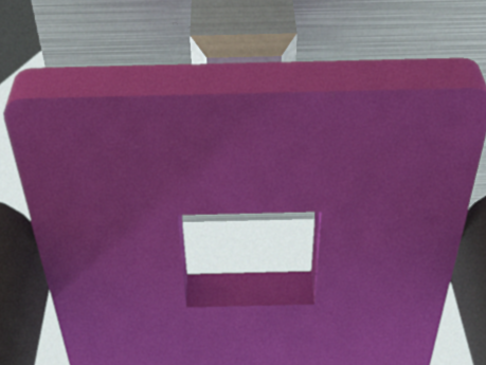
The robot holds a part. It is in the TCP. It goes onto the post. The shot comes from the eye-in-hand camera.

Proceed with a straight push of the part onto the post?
Yes. It's lined up and straight, so slide it straight on.
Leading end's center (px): [248, 228]
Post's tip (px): [244, 88]
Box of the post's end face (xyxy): [206, 56, 281, 118]
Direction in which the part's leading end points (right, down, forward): [-0.02, -0.69, 0.72]
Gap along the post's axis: 22.7 mm
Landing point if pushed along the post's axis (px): [243, 88]
